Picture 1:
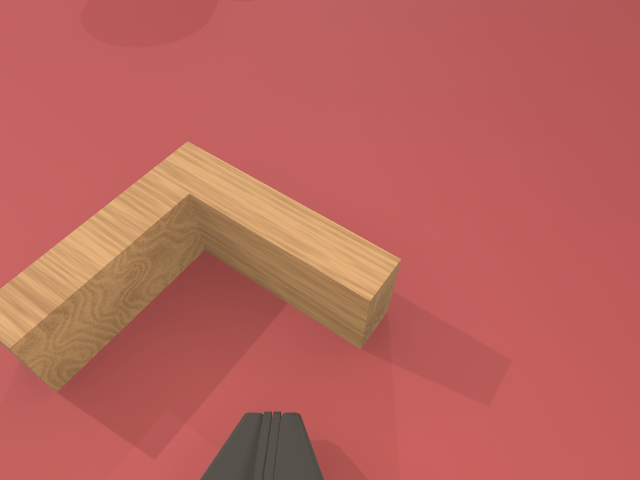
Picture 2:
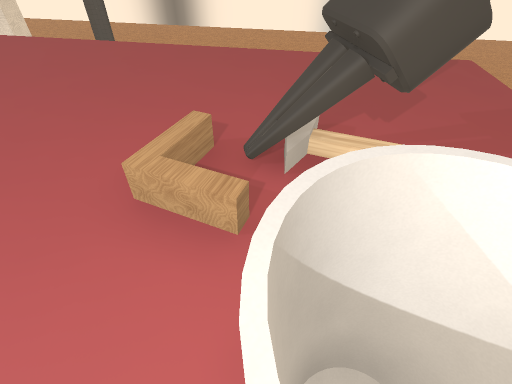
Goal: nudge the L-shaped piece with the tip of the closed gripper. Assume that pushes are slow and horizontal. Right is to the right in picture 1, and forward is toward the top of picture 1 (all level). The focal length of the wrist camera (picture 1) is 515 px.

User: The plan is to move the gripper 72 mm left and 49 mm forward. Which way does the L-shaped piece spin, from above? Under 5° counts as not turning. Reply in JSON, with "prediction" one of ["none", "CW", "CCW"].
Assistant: {"prediction": "CW"}
